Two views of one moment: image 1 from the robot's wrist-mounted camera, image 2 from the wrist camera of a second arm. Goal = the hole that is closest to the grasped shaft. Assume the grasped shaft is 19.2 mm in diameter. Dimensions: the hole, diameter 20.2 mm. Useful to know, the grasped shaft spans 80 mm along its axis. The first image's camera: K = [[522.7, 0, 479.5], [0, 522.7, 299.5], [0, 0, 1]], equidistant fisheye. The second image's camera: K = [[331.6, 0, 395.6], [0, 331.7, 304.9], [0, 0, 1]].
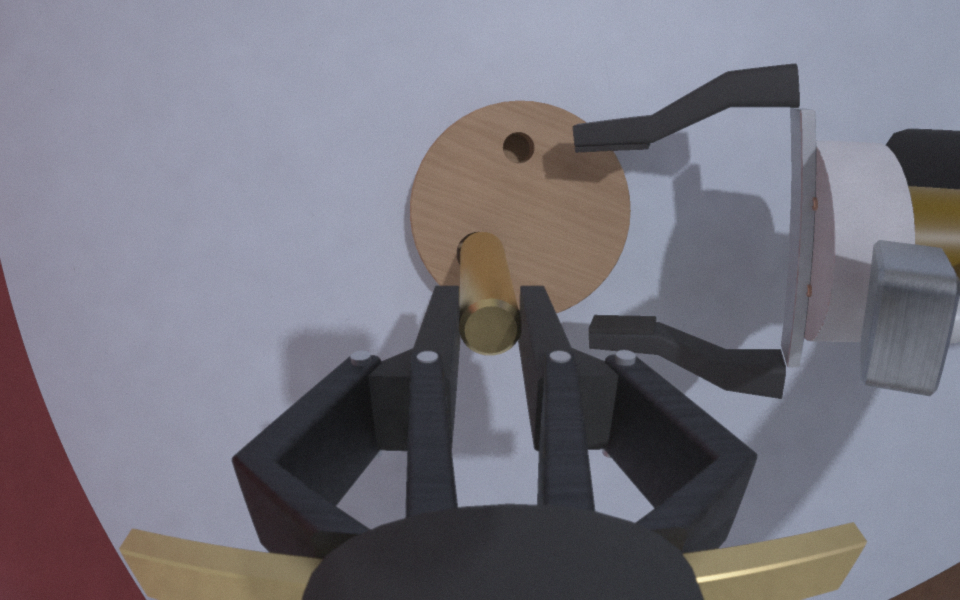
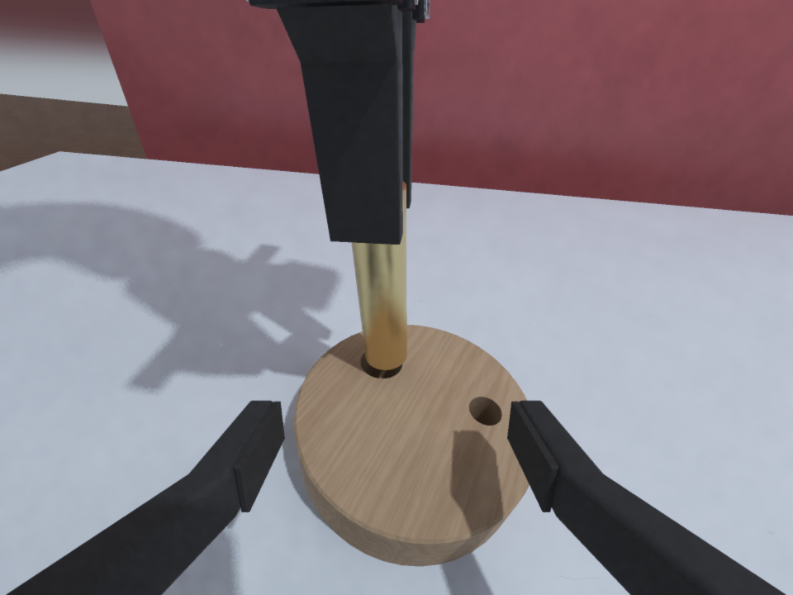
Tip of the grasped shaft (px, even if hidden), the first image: [482, 251]
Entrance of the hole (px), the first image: [478, 253]
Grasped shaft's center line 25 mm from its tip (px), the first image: [484, 270]
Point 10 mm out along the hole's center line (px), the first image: [478, 258]
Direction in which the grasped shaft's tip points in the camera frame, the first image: [-0.03, -0.38, 0.92]
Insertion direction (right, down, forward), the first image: [0.00, -0.28, 0.96]
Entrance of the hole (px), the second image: [381, 361]
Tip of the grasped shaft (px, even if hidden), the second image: [386, 356]
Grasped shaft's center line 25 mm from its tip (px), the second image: [383, 315]
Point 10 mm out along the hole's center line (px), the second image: [383, 347]
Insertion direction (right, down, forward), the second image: [-0.09, 0.78, 0.62]
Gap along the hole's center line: 6.2 mm
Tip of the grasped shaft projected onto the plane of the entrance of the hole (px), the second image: [385, 365]
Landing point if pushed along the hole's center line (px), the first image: [482, 249]
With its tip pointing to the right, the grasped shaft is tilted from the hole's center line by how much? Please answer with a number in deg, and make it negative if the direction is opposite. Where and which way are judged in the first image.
-1.6
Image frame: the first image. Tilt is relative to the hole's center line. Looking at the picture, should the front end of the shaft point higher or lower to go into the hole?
lower
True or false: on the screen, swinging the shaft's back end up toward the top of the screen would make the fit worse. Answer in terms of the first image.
False
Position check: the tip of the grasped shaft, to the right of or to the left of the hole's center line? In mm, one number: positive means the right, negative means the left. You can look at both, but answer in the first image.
1.7
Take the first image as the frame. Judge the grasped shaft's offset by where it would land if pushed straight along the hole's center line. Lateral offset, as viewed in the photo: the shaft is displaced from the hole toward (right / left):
Right
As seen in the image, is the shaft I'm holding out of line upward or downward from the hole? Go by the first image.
upward
